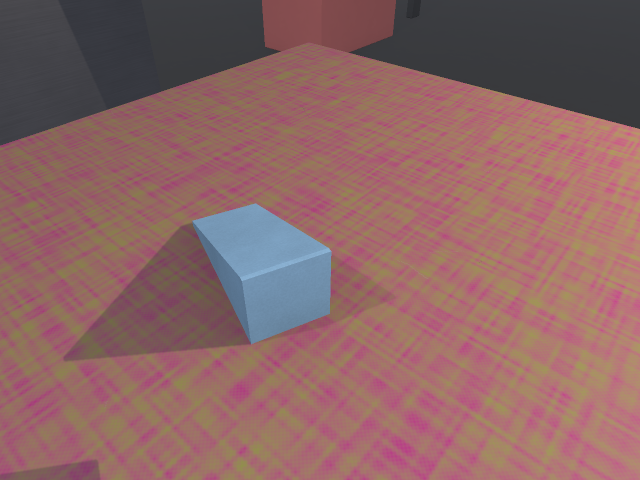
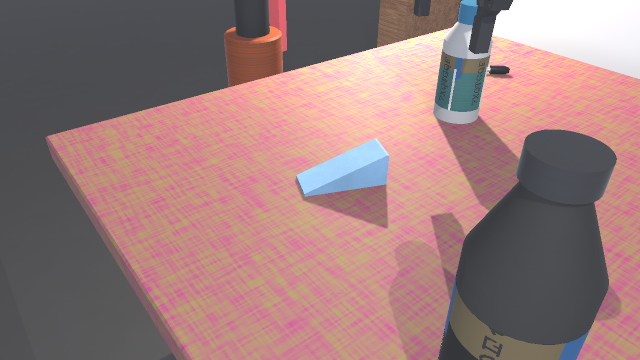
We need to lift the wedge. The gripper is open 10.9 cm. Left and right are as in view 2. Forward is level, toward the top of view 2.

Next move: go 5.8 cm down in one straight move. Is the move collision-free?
Yes
